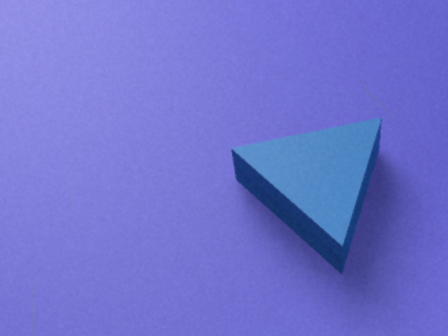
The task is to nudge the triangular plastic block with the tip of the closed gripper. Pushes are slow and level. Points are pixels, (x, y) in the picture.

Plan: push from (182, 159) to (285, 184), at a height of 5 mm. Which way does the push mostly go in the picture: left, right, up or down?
right

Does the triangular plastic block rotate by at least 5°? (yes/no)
no
